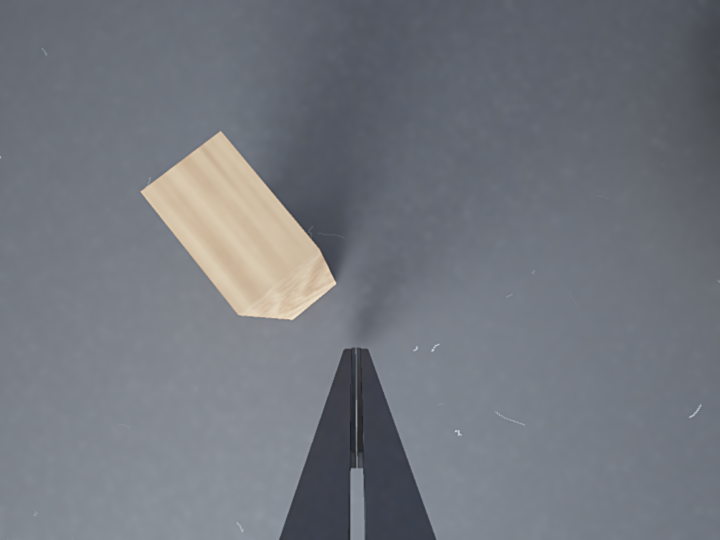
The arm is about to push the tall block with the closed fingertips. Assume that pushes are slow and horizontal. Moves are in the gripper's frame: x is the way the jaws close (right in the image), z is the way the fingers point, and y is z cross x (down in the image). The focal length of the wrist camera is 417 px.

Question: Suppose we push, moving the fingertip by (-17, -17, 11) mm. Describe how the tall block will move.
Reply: It slides along with almost no turn.

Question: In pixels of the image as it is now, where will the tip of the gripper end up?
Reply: (307, 294)

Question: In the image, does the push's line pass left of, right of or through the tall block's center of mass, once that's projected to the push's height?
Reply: Through it

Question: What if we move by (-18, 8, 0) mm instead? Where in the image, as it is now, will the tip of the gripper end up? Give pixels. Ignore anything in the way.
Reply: (303, 374)

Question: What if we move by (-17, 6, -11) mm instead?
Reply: (303, 391)

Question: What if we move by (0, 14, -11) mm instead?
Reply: (356, 410)

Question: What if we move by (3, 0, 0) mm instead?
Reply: (366, 354)
